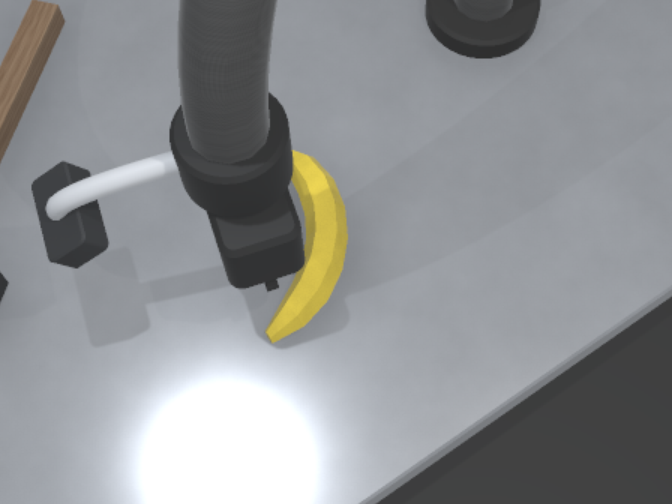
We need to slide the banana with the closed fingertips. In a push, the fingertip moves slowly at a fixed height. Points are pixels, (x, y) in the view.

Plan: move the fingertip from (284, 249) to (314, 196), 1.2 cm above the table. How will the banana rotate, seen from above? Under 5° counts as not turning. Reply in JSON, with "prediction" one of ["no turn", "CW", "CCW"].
{"prediction": "CW"}
